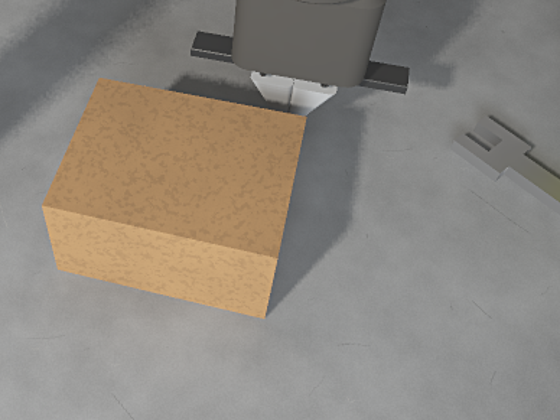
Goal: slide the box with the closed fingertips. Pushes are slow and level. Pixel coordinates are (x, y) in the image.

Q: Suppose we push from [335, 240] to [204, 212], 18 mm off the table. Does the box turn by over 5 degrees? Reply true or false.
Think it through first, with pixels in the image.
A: In the image, it goes mostly left.
The center of mass is at [179, 194]. Projected to the push's height, it's at [179, 208].
The push's line passes through the center of mass.
Pushing left, through the center of mass, slides it with almost no turn.
Answer: false
